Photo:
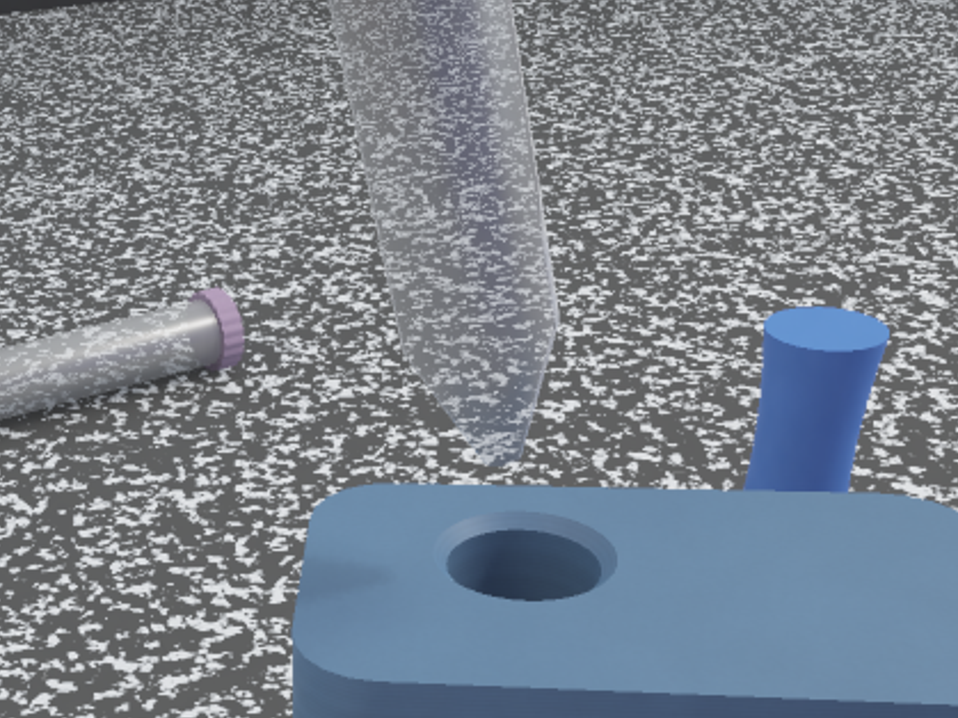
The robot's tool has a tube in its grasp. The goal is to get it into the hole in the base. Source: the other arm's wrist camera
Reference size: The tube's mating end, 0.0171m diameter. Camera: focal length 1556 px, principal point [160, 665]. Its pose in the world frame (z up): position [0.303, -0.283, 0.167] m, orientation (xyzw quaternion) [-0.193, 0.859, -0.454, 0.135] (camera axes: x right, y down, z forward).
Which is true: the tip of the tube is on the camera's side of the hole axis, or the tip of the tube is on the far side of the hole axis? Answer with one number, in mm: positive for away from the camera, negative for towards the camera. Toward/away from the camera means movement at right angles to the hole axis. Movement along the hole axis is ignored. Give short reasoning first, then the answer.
Tip at [502, 457], hole at [524, 554]
Gap along the axis ≈ 14.9 mm
Pushed straight in, it lands at [494, 570]
Its miss has a component of 18.3 px towards the camera
Scale that way ≈ 4.12 px/mm
Offset = 18.3 / 4.12 = 4.4 mm
Answer: -4.4

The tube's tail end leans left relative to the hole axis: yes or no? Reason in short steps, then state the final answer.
Tip at [502, 457]
30 mm back along its center line: [456, 203]
If it were straight, that would be at [521, 196]
The difference has a component of 64.3 px left
At about 9.77 px/mm, that's 64.3 / 9.77 = 6.6 mm
Its tail end leans asin(6.6 / 30) = 13° that way, so its tip points right
Answer: Yes

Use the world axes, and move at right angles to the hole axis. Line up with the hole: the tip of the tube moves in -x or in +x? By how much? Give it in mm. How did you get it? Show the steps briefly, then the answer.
Move right ≈ 3.4 mm, along [-0.97, -0.25, 0.00]
Move away from the camera ≈ 4.4 mm, along [0.25, -0.97, 0.00]
x: 3.4 × -0.97 + 4.4 × 0.25 = -2.2 mm
Answer: 2.2 mm -x

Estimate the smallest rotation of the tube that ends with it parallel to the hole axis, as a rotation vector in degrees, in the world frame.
[4, -12, 0]

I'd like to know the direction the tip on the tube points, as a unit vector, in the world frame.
[-0.21, -0.07, -0.98]

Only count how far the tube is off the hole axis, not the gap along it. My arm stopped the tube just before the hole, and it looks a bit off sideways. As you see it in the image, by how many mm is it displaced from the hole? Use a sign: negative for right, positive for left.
+3.4 mm

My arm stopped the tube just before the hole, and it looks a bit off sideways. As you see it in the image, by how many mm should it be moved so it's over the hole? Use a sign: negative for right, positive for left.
-3.4 mm

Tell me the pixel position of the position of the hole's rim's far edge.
[526, 518]

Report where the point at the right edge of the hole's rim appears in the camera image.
[602, 558]

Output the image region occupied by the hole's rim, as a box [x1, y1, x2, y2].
[447, 517, 602, 593]

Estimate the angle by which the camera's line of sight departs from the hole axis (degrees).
61

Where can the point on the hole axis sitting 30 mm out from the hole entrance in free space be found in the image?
[543, 318]

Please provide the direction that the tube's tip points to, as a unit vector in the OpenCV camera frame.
[0.27, 0.82, 0.50]

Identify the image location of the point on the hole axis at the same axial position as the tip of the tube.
[533, 442]

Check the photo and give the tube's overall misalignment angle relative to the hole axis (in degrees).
13
